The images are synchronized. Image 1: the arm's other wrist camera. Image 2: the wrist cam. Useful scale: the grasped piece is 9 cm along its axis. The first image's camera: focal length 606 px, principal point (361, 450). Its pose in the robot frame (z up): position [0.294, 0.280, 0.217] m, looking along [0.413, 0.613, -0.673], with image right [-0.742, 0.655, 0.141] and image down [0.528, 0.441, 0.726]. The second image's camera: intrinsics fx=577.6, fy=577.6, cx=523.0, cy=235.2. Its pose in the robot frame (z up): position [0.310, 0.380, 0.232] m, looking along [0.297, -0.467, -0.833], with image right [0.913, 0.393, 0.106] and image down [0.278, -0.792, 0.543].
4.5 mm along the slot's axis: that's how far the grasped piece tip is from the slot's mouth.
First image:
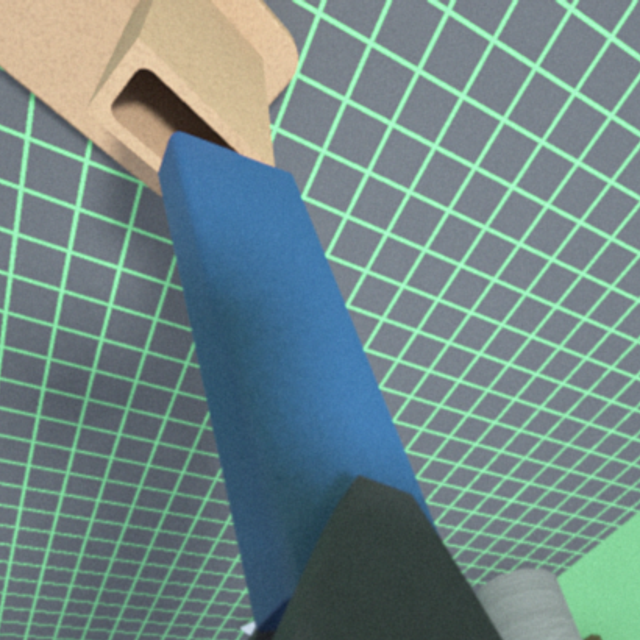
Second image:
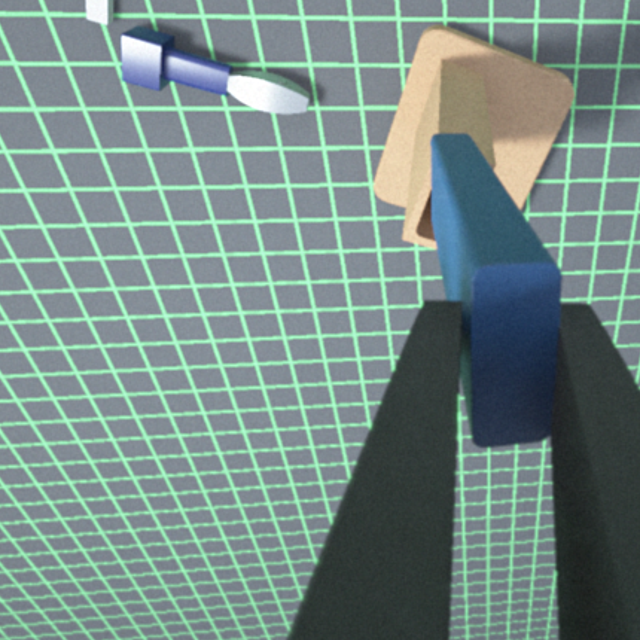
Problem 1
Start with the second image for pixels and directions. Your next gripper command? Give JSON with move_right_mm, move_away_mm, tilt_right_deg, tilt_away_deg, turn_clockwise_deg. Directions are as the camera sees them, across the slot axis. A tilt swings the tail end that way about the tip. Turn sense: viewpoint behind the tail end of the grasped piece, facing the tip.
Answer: {"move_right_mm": -1.0, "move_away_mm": 9.3, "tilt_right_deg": -5, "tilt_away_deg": 13, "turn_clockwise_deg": 19}
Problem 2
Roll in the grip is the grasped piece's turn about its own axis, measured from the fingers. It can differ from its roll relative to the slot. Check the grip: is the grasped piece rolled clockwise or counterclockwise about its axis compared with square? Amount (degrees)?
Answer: Counterclockwise, 1°
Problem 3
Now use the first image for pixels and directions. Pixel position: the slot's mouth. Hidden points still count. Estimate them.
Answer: (185, 142)
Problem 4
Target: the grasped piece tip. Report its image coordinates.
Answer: (228, 177)
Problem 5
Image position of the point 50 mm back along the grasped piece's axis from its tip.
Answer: (288, 366)
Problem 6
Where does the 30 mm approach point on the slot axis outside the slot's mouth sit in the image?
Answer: (174, 213)
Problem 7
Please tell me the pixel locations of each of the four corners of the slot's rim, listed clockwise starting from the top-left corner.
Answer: (142, 61), (257, 170), (220, 209), (105, 111)
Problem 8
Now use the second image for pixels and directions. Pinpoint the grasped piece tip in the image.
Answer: (451, 181)
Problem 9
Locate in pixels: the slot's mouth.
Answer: (447, 203)
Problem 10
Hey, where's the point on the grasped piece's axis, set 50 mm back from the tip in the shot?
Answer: (475, 247)
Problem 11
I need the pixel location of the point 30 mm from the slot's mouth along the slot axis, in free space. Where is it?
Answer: (447, 265)
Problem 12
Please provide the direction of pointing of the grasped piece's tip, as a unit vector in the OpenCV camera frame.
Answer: [-0.20, -0.33, 0.92]
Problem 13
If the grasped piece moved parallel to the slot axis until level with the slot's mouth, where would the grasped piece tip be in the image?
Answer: (451, 173)
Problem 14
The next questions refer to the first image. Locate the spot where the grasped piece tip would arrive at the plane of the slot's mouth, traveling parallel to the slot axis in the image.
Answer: (228, 168)
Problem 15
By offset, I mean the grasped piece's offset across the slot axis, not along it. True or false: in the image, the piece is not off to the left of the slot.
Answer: True
